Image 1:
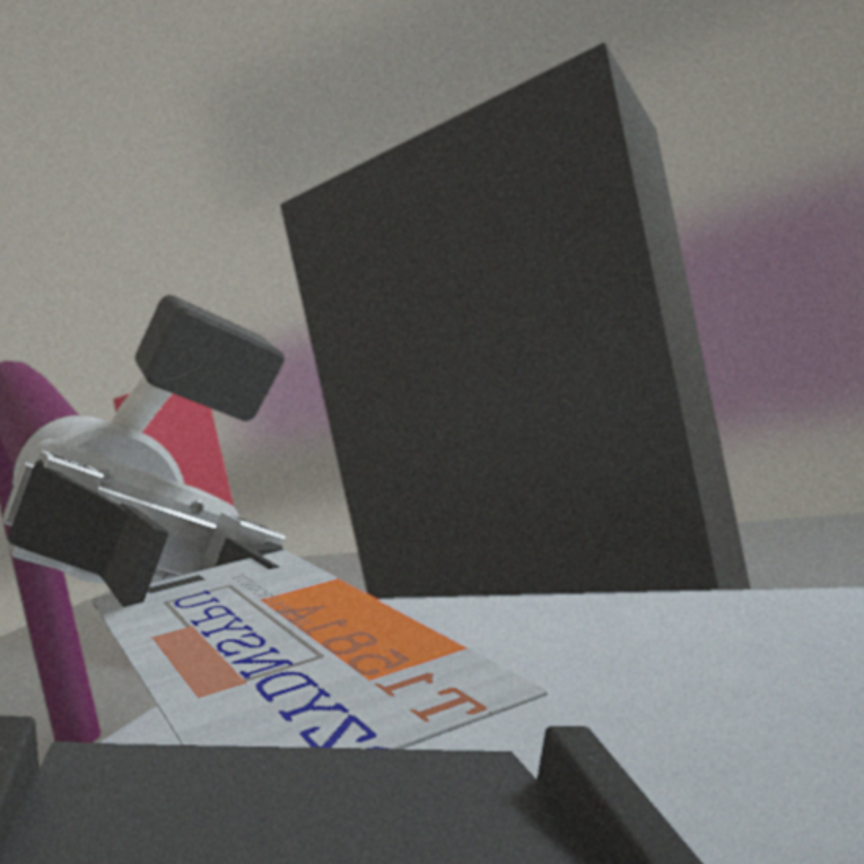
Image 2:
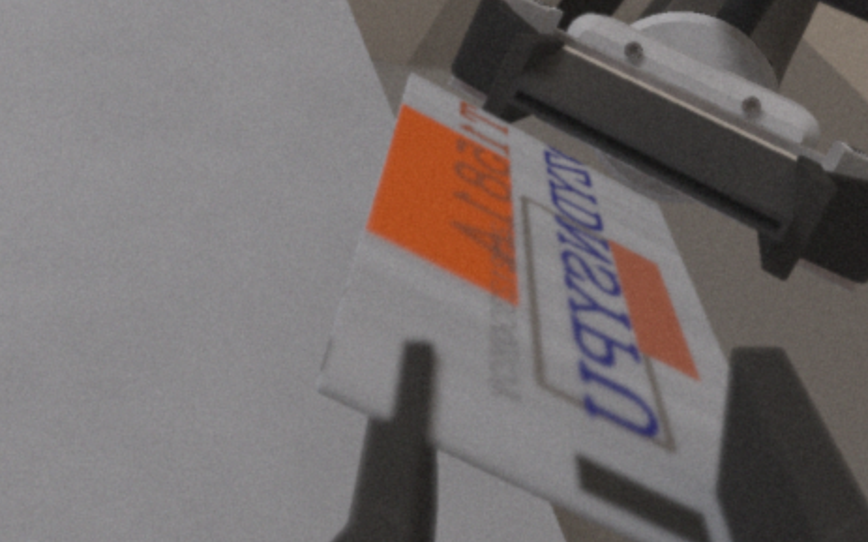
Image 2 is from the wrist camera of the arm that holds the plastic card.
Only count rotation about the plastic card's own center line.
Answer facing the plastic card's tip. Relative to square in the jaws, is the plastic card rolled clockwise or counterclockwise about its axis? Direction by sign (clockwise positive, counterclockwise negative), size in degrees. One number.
-29

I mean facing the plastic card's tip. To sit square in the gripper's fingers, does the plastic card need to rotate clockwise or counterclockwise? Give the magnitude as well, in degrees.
29 degrees clockwise

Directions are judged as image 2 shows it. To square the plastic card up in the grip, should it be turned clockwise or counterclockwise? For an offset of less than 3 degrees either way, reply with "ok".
Counterclockwise

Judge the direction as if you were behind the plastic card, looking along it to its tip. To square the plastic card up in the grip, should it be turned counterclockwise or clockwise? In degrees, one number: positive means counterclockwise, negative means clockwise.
29

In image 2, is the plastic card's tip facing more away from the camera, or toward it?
Away

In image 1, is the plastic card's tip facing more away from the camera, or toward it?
Toward
